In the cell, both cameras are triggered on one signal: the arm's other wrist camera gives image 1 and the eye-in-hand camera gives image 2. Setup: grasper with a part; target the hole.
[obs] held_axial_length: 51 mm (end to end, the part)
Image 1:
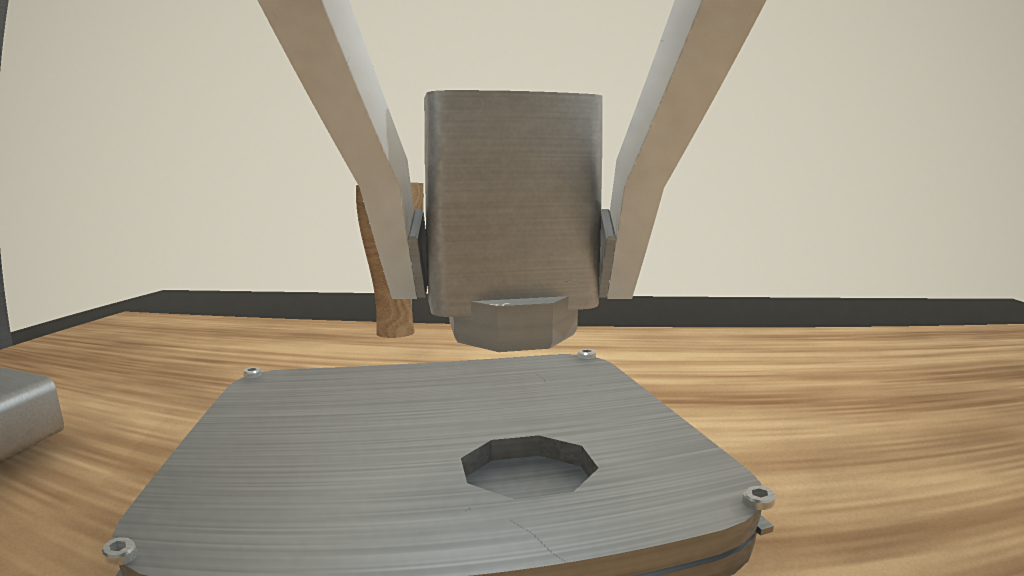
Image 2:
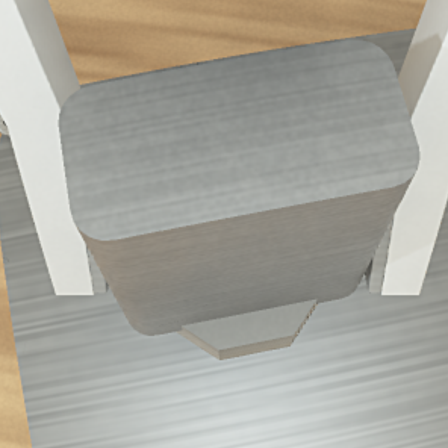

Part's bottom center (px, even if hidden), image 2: [237, 274]
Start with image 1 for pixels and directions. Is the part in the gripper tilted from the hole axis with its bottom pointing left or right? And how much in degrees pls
Left, 1 degree
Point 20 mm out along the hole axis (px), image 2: [218, 191]
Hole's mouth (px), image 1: [528, 463]
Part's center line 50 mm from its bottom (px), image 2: [237, 136]
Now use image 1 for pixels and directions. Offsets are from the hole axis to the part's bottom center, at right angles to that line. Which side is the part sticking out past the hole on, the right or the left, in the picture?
left
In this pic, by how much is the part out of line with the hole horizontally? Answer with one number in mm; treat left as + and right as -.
+3.2 mm
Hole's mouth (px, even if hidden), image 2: [219, 223]
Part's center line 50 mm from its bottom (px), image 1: [511, 99]
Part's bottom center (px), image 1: [511, 331]
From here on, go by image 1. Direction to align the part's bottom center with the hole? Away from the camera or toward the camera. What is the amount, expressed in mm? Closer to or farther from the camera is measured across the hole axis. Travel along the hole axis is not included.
Toward, 15.2 mm
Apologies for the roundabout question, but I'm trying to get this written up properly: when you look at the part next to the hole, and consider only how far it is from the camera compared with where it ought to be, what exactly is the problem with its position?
It's too far from the camera
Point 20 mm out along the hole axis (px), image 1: [528, 373]
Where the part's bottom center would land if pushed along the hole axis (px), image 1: [513, 434]
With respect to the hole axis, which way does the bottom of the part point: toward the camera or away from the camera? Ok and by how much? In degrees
Away, 4 degrees
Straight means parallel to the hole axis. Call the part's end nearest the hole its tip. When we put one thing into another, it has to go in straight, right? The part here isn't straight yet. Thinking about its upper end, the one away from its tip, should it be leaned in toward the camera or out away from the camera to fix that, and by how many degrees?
Out away from the camera, 4 degrees.
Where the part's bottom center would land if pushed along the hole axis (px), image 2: [235, 301]
